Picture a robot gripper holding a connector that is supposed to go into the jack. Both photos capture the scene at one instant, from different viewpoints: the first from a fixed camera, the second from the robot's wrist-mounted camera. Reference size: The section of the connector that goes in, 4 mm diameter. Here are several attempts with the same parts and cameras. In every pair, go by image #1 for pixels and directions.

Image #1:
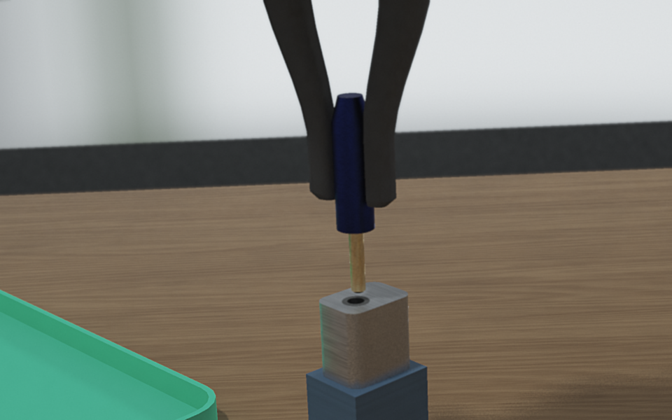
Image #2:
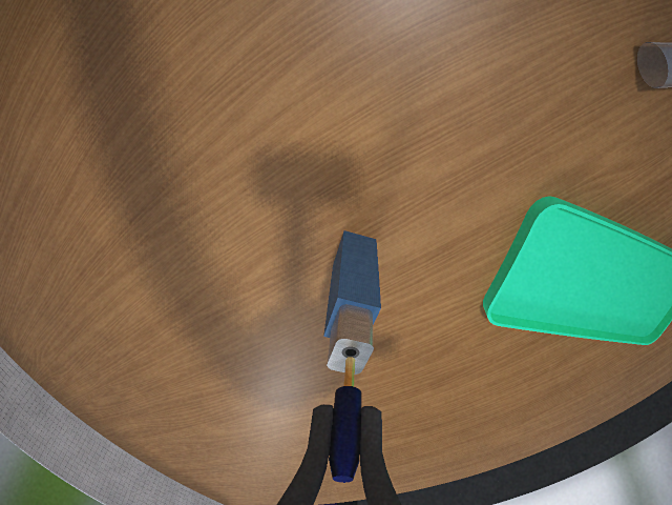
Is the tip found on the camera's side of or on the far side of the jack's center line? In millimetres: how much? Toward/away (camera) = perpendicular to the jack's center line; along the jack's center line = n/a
Far side, 1.3 mm
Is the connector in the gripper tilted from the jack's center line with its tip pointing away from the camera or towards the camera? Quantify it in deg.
Away, 1 deg

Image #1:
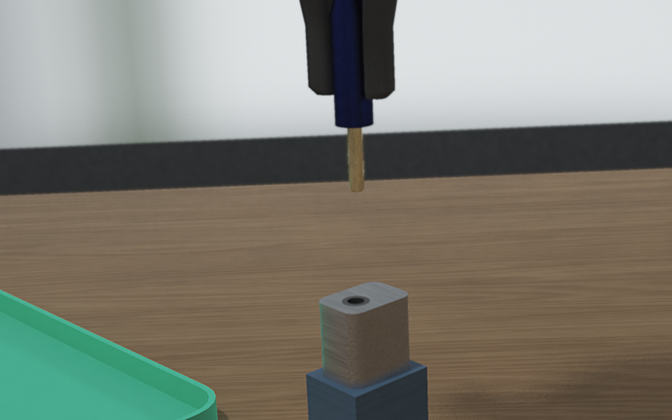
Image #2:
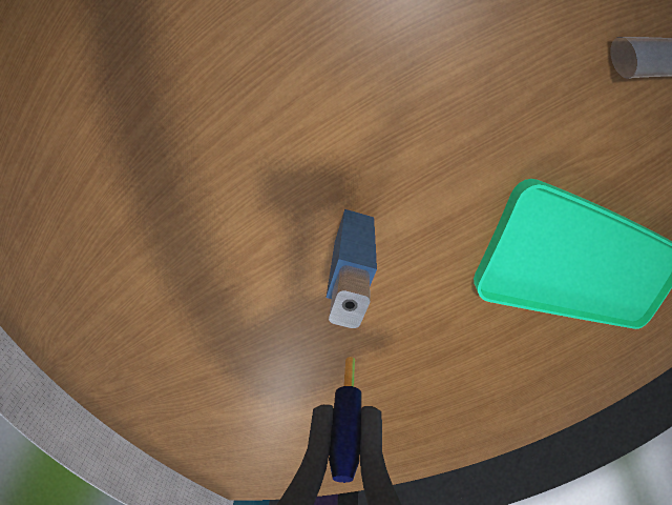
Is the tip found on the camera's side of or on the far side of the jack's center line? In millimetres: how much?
Far side, 5.2 mm
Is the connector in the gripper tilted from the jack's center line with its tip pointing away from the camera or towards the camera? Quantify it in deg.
0 deg

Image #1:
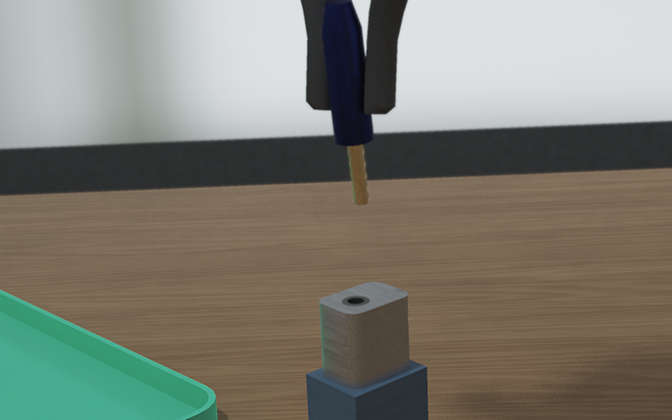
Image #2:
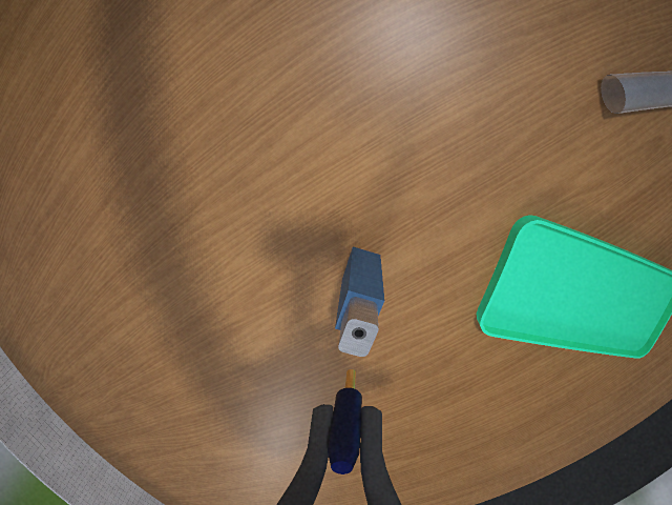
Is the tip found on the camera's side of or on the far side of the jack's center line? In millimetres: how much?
Camera's side, 0.6 mm
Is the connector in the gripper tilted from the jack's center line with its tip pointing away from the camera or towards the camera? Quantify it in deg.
Away, 7 deg
